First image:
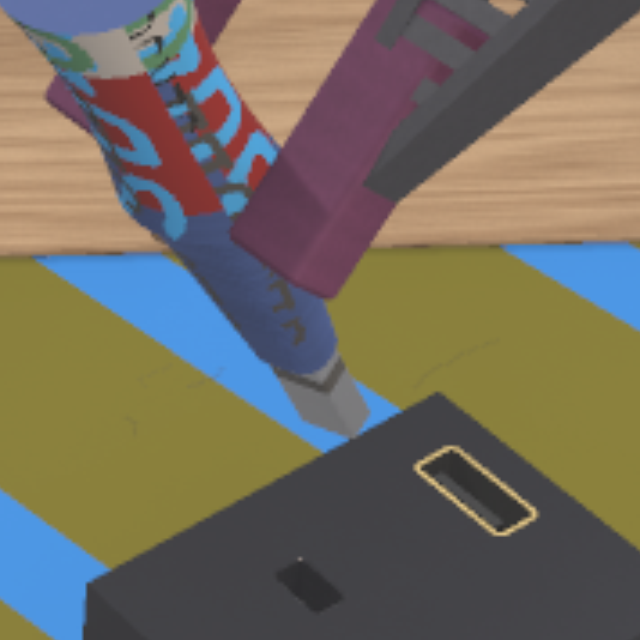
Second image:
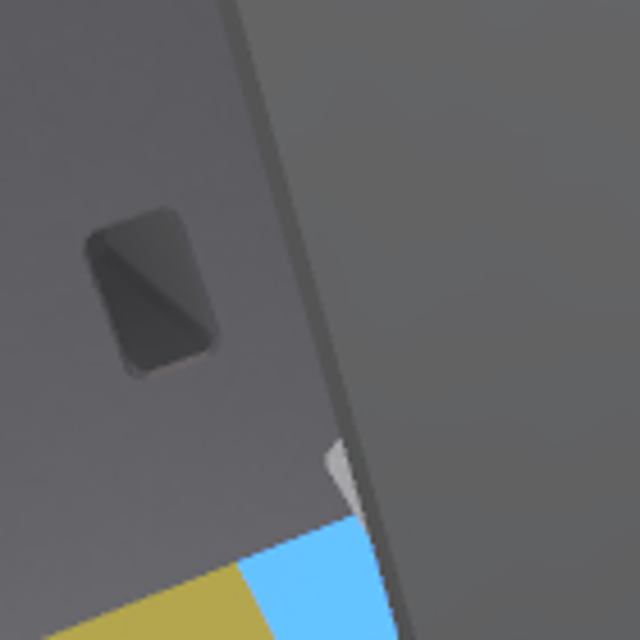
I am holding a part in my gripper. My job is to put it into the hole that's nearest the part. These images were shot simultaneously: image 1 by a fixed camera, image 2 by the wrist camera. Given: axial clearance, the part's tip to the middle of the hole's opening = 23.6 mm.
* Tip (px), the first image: [336, 417]
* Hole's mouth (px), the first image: [309, 584]
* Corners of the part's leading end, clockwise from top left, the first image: [318, 392], [373, 412], [355, 441], [300, 421]
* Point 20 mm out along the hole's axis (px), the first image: [333, 443]
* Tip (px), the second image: [375, 483]
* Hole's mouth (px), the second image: [153, 294]
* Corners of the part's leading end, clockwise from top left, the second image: [366, 397], [427, 506], [384, 566], [320, 458]
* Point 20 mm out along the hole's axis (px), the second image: [336, 453]
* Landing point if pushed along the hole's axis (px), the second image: [155, 293]
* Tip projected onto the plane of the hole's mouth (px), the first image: [309, 585]
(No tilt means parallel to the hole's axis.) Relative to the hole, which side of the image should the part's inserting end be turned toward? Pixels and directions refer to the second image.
Right
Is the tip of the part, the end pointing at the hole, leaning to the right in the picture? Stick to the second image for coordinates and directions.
No
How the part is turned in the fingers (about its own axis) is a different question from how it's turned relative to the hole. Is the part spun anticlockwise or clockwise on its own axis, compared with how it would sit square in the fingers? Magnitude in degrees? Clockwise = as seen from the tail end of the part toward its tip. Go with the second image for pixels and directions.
16 degrees anticlockwise
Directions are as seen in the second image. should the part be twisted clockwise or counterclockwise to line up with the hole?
clockwise
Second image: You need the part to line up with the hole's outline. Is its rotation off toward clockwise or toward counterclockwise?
It's off toward counterclockwise.
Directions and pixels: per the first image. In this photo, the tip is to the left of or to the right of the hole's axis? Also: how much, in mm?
0.1 mm left
